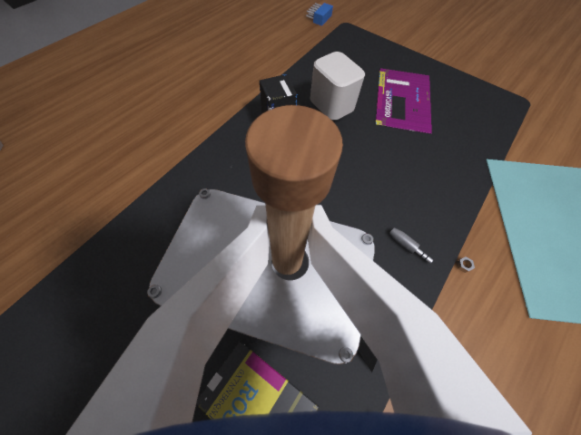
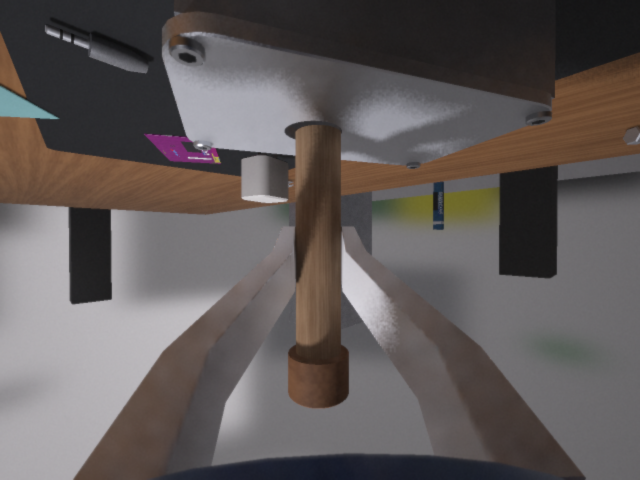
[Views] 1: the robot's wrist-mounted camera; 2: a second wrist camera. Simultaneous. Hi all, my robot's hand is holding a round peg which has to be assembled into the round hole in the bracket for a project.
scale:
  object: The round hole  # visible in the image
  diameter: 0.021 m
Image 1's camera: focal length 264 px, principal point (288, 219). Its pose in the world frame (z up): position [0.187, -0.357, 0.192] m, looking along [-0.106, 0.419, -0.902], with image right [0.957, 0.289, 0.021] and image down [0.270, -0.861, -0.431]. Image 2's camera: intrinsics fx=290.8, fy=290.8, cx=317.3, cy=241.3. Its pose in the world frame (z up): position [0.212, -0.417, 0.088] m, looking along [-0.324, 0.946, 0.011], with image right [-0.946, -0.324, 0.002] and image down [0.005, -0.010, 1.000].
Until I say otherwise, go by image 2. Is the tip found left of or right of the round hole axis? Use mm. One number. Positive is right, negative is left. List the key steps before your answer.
Tip at (318, 133), round hole at (313, 132)
Gap along the axis ≈ 0.2 mm
Pushed straight in, it lands at (318, 133)
Its miss has a component of 4.8 px right
Scale that way ≈ 2.73 px/mm
Offset = 4.8 / 2.73 = 1.8 mm
Final answer: 1.8
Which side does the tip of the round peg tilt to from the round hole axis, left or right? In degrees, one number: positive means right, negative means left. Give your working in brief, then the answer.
Tip at (318, 133)
50 mm back along its center line: (318, 269)
If it were straight, that would be at (318, 269)
The difference has a component of 0.0 px right
At about 2.7 px/mm, that's 0.0 / 2.7 = 0.0 mm
Its back end leans asin(0.0 / 50) = 0° that way
Final answer: 0
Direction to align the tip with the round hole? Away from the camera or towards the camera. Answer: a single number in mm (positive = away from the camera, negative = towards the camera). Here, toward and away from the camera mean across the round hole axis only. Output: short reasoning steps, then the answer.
Image 2: tip at (318, 133), round hole at (313, 132)
Image 1: tip at (287, 259), round hole at (290, 261)
Let g be the gap along the axis, d the offset away from image 2's camera, and s the offset to the right in image 2
s ≈ 1.8 mm
In image 2 it looks 0.5 mm out along the axis: 0.94 g + 0.34 d = 0.5
In image 1 it looks 0.8 mm out along the axis: 0.28 g + 0.95 d - 0.12 s = 0.8
Solving: g = 0.2 mm, d = 1.0 mm
Final answer: -1.0
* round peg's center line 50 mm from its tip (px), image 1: (289, 222)
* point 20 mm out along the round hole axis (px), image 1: (291, 249)
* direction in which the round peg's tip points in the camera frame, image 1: [-0.02, 0.43, 0.90]
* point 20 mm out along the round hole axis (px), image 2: (313, 187)
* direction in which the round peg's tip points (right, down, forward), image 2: [0.00, -1.00, -0.01]
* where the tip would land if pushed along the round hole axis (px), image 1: (287, 259)
